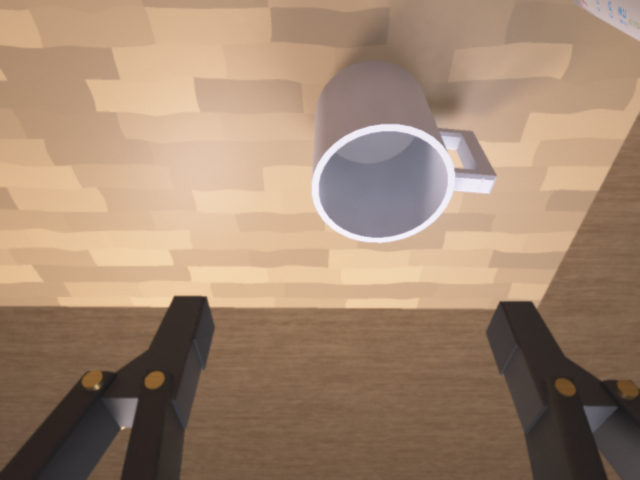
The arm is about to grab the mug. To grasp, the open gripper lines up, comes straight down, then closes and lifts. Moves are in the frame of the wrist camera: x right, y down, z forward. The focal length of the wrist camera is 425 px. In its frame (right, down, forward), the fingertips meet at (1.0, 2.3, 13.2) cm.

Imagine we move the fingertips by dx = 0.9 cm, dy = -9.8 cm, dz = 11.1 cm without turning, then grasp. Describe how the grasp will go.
A finger hits the mug on the way in.

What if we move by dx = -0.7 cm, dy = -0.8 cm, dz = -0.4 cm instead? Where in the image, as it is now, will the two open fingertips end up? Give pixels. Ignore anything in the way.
(184, 286) and (473, 291)

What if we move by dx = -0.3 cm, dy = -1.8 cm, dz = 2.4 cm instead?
(221, 252) and (458, 255)

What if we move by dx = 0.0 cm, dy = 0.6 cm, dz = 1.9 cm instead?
(224, 320) and (468, 324)

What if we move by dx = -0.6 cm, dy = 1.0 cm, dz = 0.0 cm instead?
(193, 345) and (473, 350)

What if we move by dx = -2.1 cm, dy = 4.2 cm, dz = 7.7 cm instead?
(208, 371) and (385, 374)

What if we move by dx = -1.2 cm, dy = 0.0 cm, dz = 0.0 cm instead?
(174, 311) and (454, 316)

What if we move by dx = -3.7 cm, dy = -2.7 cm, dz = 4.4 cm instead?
(147, 228) and (358, 231)

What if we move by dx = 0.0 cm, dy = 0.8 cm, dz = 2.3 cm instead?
(226, 322) and (465, 326)
